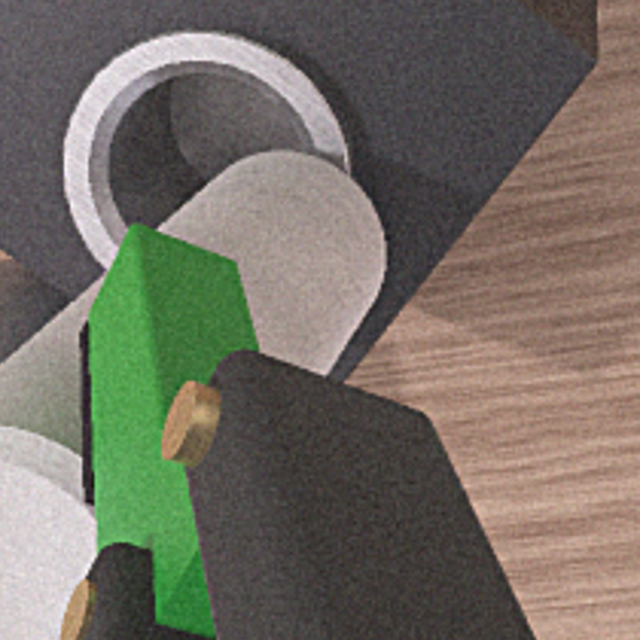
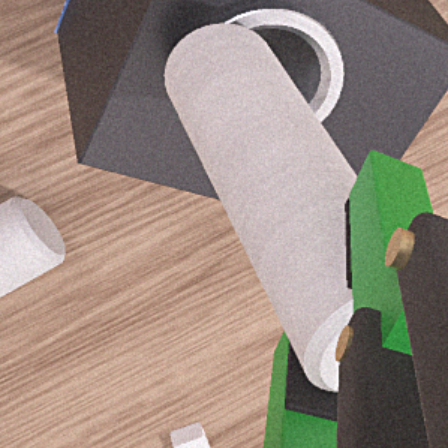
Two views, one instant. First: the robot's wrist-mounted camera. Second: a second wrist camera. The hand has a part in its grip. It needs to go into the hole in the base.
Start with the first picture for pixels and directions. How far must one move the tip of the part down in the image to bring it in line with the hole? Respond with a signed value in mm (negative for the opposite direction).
-7
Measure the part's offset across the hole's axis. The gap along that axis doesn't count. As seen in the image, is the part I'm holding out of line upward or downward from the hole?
downward
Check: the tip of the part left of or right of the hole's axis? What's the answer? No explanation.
Right
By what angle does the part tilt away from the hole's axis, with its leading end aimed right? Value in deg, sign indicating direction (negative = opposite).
+5
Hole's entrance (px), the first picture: [204, 181]
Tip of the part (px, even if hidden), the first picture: [291, 245]
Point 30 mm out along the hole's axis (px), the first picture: [146, 255]
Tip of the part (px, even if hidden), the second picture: [218, 70]
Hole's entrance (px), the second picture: [270, 82]
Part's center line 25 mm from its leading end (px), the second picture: [254, 130]
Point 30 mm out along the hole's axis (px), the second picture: [304, 154]
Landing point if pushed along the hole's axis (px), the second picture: [216, 65]
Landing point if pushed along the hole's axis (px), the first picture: [294, 239]
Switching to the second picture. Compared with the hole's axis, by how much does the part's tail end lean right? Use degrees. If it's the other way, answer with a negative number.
+5
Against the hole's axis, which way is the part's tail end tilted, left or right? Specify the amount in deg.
5° right
